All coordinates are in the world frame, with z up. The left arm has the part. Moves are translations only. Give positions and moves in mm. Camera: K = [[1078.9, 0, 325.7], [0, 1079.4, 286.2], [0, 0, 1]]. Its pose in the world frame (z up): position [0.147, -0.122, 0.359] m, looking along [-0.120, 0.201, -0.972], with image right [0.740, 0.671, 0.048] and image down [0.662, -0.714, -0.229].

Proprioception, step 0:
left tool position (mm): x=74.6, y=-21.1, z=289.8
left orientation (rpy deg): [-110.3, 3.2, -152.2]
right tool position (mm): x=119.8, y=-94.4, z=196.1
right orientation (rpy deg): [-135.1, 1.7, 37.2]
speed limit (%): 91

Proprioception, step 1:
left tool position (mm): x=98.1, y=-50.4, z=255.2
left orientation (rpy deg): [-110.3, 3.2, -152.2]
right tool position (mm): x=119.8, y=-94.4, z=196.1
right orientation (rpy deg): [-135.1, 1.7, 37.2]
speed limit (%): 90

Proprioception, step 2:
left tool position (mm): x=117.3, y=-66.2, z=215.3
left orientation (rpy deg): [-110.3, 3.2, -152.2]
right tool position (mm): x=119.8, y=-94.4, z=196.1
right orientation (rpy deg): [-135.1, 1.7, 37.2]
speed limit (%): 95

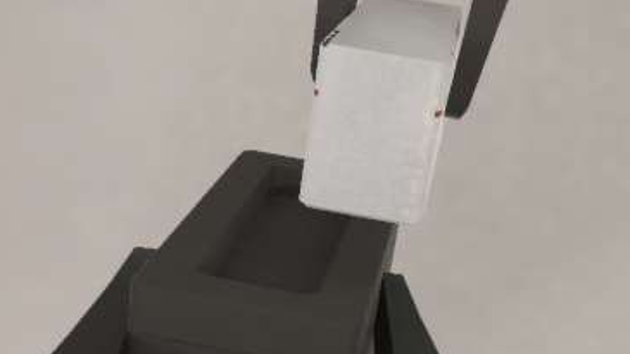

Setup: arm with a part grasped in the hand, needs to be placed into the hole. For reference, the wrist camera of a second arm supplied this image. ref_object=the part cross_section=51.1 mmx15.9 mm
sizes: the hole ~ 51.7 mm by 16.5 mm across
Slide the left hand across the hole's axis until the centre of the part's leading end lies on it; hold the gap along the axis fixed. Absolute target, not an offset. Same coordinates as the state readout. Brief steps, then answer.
Now at x=117.3, y=-66.2, z=215.3
Move by x=-9.6, y=-6.8, z=0.3
x: 117.3 - 9.6 = 107.7
y: -66.2 - 6.8 = -73.0
z: 215.3 + 0.3 = 215.6
So: x=107.7, y=-73.0, z=215.6

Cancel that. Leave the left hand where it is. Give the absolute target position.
x=117.3, y=-66.2, z=215.3
